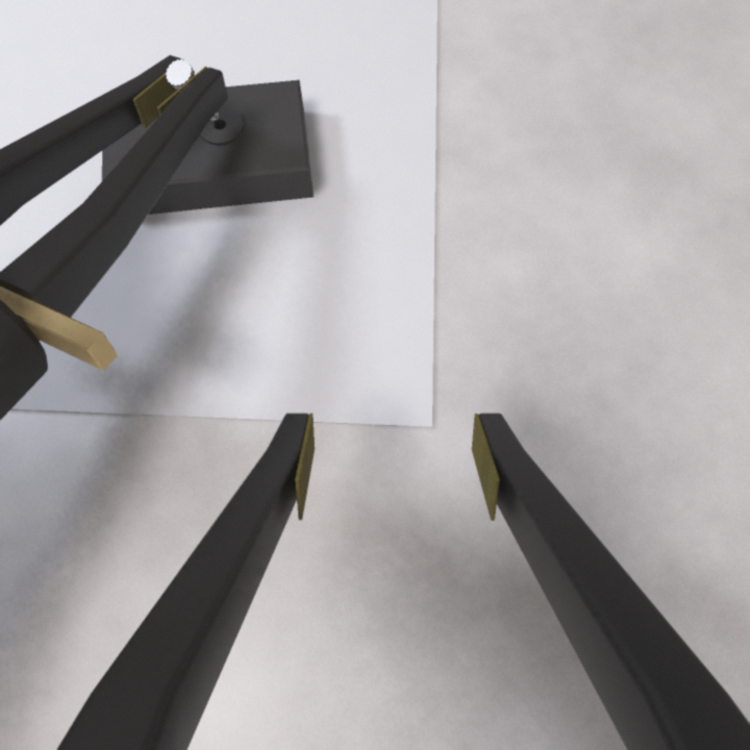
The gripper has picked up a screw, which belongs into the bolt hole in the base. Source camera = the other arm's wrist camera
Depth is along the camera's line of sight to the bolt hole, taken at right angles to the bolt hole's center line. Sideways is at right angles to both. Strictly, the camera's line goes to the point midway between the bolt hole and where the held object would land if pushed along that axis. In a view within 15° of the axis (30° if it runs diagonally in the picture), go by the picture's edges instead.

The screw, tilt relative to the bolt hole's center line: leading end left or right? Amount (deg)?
Right, 14°
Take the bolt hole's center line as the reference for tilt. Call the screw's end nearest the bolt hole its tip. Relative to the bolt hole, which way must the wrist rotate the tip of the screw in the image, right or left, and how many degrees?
Left, 14 degrees
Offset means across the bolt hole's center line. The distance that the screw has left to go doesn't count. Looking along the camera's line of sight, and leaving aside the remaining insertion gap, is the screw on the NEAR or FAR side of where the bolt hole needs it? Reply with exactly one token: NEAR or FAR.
NEAR
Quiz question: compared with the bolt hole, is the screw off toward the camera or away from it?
Toward it
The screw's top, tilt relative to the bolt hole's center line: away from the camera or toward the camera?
Toward
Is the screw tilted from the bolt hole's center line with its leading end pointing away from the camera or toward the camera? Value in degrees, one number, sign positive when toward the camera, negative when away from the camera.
-5
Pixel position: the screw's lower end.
(214, 116)
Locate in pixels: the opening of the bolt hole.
(219, 124)
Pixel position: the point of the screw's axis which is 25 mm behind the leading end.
(181, 75)
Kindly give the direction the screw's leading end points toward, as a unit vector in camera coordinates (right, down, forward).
[0.19, 0.12, 0.97]
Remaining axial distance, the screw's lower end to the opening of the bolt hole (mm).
8.3 mm
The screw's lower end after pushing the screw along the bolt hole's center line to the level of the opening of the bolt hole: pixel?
(219, 130)
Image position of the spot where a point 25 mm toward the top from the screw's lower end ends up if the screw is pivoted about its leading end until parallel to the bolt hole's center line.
(196, 63)
